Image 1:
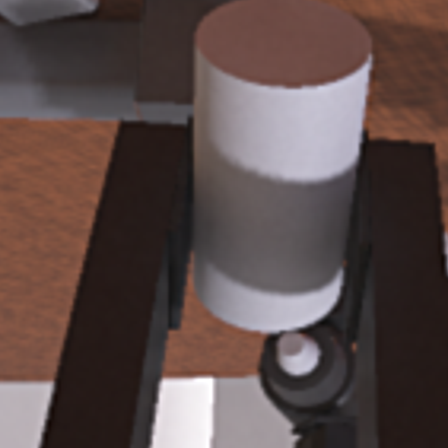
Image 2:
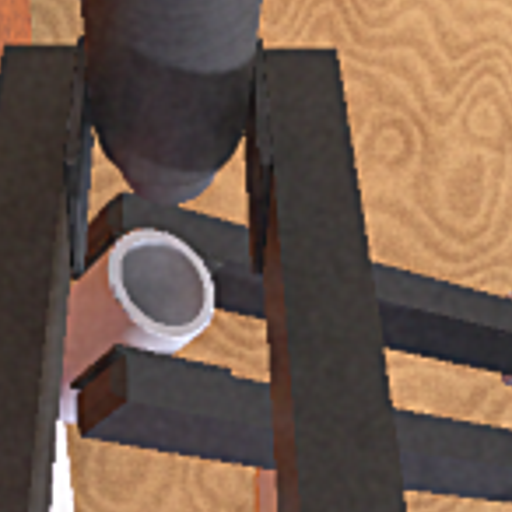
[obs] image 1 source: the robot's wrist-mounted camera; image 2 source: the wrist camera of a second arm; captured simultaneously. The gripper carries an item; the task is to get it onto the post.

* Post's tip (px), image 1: [291, 344]
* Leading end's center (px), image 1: [266, 279]
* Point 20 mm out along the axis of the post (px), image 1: [266, 307]
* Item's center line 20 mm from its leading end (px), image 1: [276, 137]
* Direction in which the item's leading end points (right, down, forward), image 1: [-0.07, 0.76, 0.65]
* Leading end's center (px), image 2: [163, 282]
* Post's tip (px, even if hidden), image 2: [168, 182]
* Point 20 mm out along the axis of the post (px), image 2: [167, 244]
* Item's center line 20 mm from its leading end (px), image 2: [96, 342]
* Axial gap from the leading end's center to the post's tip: 30 mm
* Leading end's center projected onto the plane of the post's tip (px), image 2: [163, 196]
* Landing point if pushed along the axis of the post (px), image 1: [303, 340]

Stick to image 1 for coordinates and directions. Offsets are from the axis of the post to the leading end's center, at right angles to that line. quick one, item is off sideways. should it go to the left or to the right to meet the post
to the left

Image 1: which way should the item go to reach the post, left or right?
left

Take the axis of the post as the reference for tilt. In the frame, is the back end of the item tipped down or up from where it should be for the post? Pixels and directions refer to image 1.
up

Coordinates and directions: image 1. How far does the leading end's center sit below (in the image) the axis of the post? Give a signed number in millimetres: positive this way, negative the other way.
0

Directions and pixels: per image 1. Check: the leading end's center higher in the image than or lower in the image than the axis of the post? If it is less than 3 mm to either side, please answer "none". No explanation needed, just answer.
none

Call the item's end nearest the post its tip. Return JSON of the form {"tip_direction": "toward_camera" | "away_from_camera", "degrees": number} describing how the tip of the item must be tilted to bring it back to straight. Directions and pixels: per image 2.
{"tip_direction": "toward_camera", "degrees": 13}

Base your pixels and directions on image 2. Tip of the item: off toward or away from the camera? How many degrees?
Away, 13°
